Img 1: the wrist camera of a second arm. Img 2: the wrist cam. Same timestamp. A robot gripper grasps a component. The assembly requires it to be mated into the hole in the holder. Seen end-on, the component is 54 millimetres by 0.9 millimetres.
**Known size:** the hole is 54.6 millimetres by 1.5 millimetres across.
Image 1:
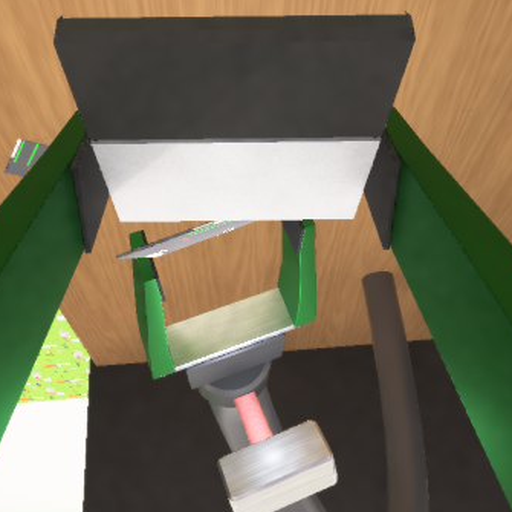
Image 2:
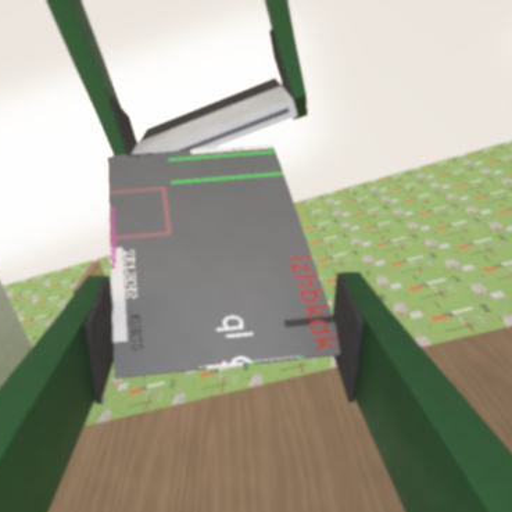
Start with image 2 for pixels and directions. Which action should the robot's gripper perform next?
Swing the component's rear end 8 deg left and 22 deg up in the image, pivoting on its tip. Turn it 19 deg counterclockwise, as seen from its rear end. Move the component 5.7 mm right and 1.9 mm up in the image. Then slide it straight in.

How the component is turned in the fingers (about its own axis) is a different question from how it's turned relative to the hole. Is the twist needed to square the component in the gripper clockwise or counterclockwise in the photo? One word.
counterclockwise

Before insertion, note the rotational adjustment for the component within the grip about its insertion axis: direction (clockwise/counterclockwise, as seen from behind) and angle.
Counterclockwise, 2°
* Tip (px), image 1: [214, 221]
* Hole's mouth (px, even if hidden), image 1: [236, 210]
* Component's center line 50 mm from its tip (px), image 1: [220, 228]
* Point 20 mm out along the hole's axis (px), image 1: [237, 242]
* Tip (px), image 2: [191, 150]
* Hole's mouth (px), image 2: [209, 140]
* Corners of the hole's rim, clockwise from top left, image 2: [134, 166], [285, 108], [287, 113], [136, 171]
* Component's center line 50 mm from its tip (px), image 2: [211, 258]
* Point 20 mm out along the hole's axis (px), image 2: [208, 154]
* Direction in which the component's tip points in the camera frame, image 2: [-0.12, -0.78, 0.61]
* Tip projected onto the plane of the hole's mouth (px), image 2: [191, 146]
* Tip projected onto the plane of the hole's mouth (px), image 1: [213, 211]
